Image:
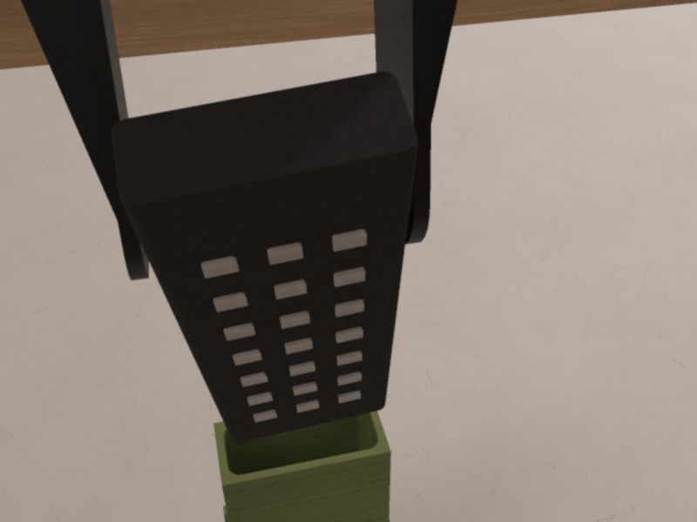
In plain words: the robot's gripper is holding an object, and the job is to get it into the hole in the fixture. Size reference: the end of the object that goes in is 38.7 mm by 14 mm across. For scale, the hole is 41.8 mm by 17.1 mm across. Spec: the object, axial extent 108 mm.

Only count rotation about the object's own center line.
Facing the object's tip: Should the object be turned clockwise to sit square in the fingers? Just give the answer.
No
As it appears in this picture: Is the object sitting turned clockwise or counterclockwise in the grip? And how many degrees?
Counterclockwise, 2 deg
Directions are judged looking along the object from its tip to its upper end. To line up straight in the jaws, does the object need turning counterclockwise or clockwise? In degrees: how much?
Counterclockwise, 2 deg
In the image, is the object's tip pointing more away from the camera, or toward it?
Away
